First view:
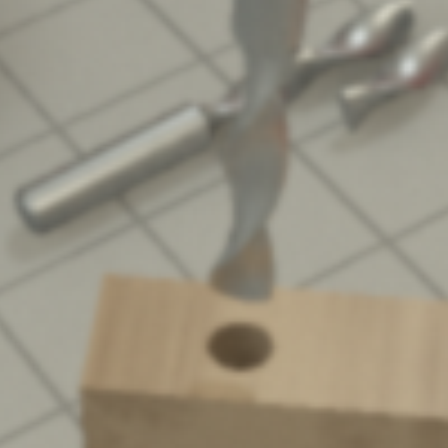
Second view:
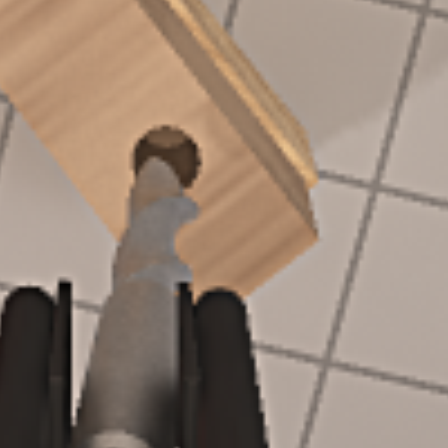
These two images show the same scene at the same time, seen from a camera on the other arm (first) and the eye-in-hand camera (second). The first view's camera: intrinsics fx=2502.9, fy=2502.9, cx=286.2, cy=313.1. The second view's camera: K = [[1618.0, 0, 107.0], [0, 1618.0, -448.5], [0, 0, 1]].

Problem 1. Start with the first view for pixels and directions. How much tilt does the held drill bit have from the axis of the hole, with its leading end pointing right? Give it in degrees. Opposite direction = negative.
-4

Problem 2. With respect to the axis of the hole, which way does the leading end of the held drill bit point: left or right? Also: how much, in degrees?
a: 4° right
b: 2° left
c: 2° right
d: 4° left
d

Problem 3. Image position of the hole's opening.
(240,346)

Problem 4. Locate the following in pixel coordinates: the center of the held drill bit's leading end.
(240,290)

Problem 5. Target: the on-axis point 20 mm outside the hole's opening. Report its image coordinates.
(240,237)

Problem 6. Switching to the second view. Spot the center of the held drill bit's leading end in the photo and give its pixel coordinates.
(166,190)

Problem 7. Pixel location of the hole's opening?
(166,161)

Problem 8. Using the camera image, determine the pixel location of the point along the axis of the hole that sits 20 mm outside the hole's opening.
(165,218)

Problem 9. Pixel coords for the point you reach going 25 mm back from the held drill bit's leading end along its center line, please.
(154,260)

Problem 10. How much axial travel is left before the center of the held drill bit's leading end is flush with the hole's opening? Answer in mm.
10.7 mm

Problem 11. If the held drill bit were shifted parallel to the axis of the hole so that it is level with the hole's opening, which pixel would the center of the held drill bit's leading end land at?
(166,160)

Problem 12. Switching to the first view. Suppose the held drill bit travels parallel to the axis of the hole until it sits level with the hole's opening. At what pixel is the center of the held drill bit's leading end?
(240,346)
